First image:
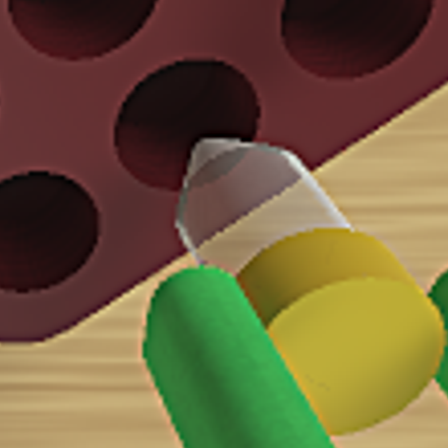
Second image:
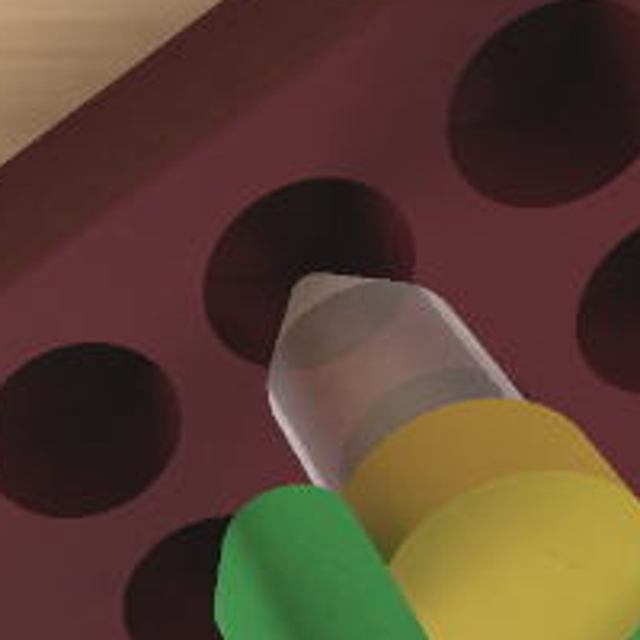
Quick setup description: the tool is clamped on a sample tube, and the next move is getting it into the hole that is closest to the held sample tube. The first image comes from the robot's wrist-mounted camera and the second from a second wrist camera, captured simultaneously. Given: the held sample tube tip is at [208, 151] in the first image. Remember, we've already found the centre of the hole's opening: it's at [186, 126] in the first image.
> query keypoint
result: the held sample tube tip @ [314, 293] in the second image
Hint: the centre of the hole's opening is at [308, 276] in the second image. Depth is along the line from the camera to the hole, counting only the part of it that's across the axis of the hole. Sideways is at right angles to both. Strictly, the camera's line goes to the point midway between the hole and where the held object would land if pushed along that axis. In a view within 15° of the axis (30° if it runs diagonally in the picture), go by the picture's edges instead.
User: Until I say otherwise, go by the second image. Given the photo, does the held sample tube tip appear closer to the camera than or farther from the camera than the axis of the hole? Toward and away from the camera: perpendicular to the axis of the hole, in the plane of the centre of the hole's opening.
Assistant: Closer

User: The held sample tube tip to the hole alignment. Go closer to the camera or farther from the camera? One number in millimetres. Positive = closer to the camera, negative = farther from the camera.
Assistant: -1.5

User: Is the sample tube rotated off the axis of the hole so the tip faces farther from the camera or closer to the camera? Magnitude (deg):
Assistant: 0.0 degrees

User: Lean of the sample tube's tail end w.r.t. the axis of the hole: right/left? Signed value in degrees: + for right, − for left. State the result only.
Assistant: 0.0

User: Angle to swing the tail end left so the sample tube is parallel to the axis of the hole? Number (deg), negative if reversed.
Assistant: 0.0
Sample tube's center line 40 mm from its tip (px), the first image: [330, 335]
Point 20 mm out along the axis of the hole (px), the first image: [237, 203]
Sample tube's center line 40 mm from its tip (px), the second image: [493, 556]
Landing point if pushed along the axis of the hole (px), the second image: [295, 266]
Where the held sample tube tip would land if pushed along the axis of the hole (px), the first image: [195, 133]
